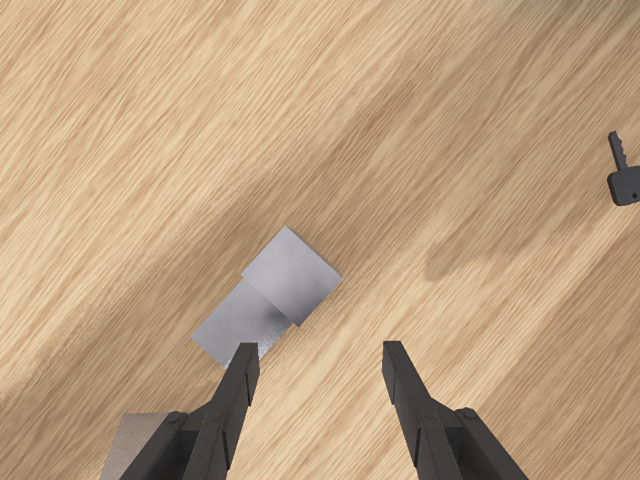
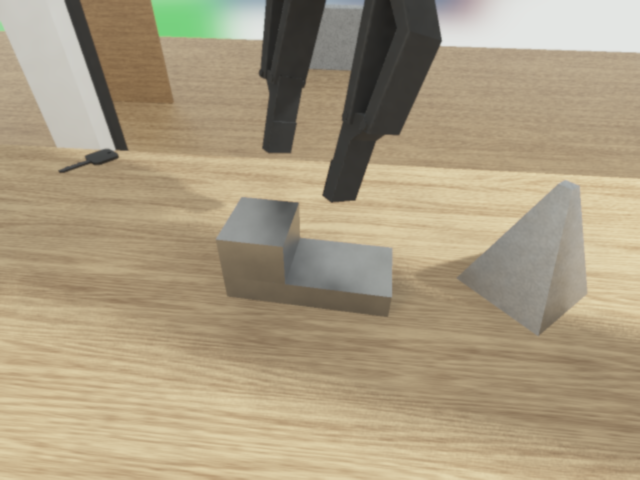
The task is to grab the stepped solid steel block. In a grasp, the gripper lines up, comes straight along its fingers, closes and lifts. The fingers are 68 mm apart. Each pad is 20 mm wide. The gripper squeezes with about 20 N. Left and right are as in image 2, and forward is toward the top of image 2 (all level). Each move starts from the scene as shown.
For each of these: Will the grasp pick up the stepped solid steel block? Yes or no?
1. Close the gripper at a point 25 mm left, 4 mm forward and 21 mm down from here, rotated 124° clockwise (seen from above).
No
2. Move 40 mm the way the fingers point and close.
No
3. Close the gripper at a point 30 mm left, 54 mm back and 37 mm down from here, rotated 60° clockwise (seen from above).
No
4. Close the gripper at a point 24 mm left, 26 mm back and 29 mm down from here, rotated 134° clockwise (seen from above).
Yes
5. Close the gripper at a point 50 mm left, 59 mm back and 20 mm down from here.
No
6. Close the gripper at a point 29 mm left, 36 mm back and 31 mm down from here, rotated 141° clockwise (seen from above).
Yes
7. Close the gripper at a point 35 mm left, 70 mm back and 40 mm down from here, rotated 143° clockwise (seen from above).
No
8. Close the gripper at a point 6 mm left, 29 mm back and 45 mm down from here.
No
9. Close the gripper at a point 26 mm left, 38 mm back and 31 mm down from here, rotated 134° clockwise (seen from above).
Yes
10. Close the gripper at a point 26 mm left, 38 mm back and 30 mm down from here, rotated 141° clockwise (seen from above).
Yes
